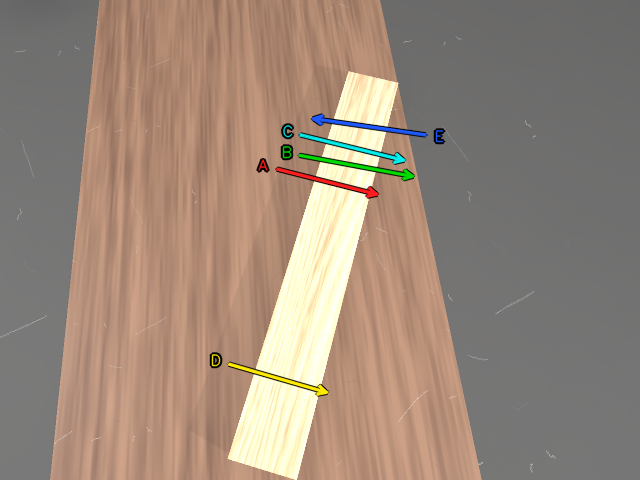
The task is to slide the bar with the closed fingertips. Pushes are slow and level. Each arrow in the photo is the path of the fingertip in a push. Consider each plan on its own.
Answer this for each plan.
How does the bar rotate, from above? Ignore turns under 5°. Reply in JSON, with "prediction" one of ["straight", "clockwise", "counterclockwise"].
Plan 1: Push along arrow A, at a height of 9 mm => {"prediction": "clockwise"}
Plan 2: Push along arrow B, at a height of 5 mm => {"prediction": "clockwise"}
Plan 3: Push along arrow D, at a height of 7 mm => {"prediction": "counterclockwise"}
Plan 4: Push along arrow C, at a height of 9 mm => {"prediction": "clockwise"}
